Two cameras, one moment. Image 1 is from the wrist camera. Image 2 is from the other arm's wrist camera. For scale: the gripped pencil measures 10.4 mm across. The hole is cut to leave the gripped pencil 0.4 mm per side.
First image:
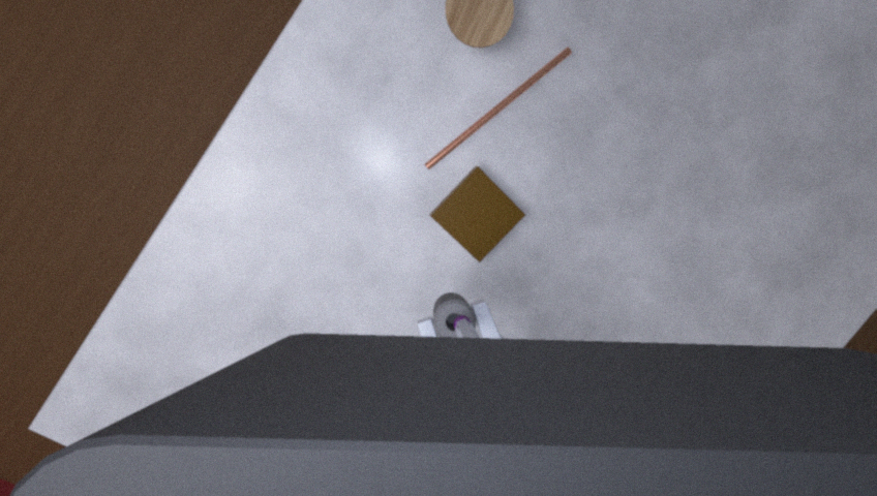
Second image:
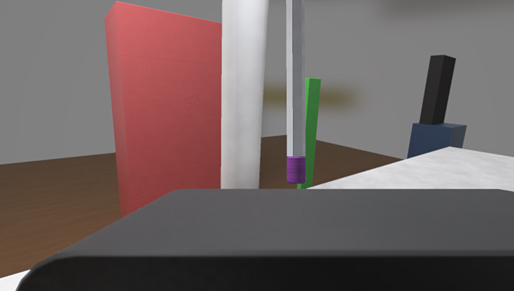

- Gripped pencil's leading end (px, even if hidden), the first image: (462, 323)
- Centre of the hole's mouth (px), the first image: (454, 322)
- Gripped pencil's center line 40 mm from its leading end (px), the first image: (466, 334)
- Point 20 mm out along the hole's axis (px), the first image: (456, 326)
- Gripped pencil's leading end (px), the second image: (296, 183)
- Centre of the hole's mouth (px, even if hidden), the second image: (288, 192)
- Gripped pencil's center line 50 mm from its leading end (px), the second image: (295, 94)
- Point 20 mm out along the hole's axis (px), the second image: (288, 157)
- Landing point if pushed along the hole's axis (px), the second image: (296, 193)
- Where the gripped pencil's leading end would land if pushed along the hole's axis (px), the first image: (461, 322)

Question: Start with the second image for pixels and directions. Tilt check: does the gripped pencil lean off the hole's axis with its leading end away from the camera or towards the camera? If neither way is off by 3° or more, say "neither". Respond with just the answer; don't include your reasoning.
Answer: neither

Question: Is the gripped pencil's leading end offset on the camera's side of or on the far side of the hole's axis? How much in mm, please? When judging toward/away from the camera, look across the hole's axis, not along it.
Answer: Camera's side, 0.8 mm

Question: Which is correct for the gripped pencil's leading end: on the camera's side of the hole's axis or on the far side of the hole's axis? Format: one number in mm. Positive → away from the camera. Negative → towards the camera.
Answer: -0.8
